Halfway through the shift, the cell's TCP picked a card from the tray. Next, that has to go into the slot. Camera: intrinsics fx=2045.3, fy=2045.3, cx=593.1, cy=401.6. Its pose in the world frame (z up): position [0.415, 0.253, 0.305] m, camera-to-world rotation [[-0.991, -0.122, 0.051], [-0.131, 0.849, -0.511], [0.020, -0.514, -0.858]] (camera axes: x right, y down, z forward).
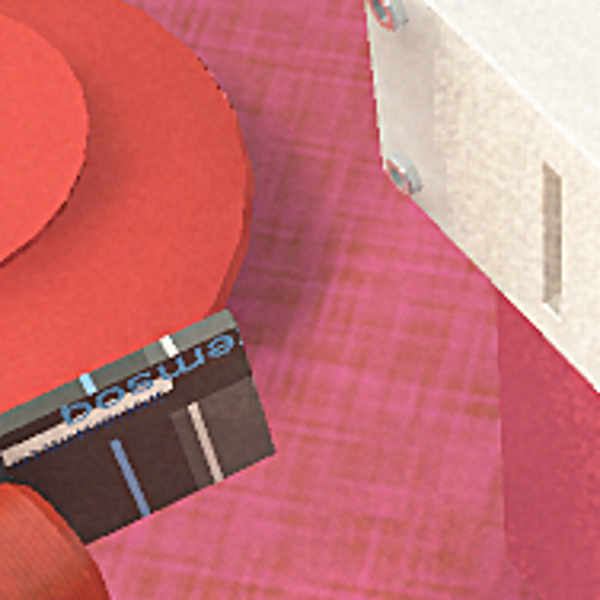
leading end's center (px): [253, 384]
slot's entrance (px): [551, 244]
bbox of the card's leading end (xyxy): [228, 307, 276, 453]
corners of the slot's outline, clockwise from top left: [542, 159], [560, 177], [558, 320], [542, 304]
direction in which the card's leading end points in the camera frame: [0.87, -0.43, 0.24]
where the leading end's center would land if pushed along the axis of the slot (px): [522, 208]
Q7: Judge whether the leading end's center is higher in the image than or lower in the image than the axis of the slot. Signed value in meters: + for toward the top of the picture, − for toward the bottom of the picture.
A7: 0.005
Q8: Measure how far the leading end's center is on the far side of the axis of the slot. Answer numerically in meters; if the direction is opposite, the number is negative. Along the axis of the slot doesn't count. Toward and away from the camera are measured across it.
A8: 0.001
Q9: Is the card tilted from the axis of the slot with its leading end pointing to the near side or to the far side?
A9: near side
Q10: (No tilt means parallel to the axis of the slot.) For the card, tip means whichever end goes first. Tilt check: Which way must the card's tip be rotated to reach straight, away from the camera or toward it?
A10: The tip must be rotated 7° away from the camera.
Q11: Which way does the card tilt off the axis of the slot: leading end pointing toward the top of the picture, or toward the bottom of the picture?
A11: down
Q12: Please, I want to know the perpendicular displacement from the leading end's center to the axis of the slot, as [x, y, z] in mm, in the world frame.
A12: [-3.3, 3.0, -1.4]
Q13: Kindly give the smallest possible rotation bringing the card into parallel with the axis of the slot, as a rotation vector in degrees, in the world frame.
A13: [2, -1, 10]
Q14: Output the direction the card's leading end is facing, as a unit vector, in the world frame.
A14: [-0.80, -0.60, 0.04]
